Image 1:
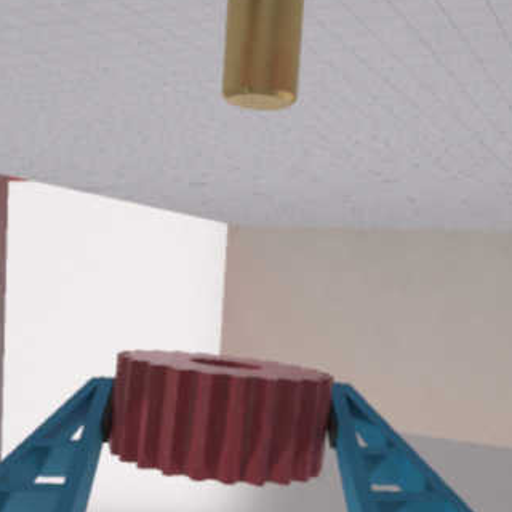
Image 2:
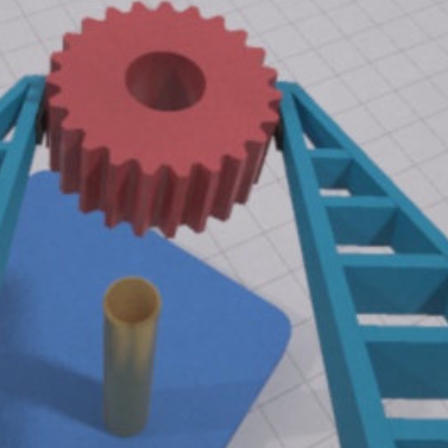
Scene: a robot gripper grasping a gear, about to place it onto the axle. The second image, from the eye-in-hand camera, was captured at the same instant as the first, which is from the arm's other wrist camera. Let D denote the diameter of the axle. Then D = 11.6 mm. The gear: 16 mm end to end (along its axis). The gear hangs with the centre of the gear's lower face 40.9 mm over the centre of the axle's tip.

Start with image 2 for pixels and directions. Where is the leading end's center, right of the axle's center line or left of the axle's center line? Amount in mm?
2.3 mm right
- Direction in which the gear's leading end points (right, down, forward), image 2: [-0.12, 0.66, 0.74]

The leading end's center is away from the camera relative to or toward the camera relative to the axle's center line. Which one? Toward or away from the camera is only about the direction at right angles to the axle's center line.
Away
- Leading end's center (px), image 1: [226, 363]
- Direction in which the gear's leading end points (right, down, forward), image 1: [0.11, -0.98, -0.13]
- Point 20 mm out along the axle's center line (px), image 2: [135, 246]
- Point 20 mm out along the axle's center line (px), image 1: [250, 235]
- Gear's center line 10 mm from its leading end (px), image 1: [219, 422]
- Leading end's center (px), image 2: [155, 145]
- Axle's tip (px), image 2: [132, 300]
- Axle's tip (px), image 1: [259, 102]
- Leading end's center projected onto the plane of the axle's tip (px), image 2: [145, 269]
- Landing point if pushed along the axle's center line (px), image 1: [241, 111]
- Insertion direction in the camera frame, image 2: [-0.07, 0.66, 0.75]

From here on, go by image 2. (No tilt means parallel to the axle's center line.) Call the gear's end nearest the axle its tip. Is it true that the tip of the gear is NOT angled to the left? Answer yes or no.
no

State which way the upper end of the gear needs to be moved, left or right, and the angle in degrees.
Left, 3 degrees
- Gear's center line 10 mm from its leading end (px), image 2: [161, 107]
